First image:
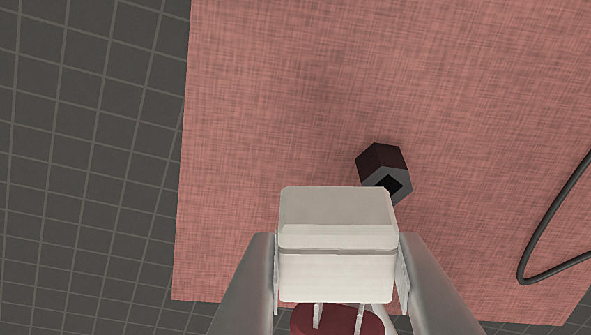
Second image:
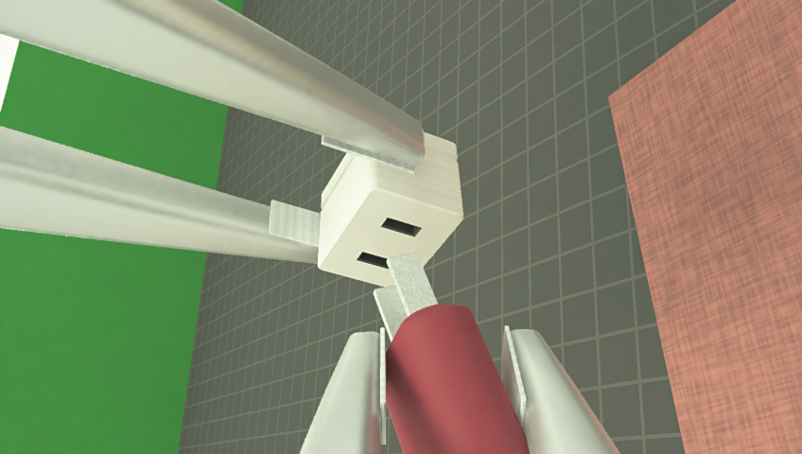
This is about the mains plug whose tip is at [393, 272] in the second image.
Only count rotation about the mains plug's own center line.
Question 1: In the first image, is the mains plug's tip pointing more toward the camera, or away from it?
Toward
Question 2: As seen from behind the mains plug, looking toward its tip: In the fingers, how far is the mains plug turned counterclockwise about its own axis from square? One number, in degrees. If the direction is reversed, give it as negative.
-14.2
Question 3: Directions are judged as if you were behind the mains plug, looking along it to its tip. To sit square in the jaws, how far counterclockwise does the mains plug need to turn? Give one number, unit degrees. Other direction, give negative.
14.2
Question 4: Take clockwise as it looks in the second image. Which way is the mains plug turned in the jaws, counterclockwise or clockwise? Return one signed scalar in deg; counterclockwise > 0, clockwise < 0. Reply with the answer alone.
-14.2
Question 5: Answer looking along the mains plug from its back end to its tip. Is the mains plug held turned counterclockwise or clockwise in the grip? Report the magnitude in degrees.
Clockwise, 14.2°
